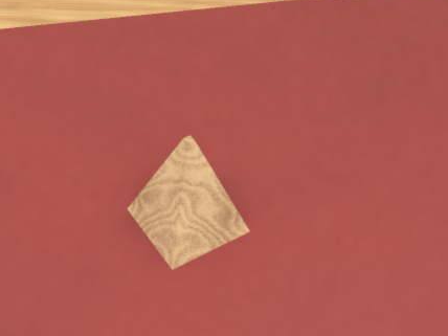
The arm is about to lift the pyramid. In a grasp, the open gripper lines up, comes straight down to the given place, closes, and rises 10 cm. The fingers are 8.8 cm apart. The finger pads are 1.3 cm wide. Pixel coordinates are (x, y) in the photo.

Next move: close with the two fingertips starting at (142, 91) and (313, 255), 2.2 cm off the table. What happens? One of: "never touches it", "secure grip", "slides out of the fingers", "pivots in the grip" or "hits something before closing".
secure grip
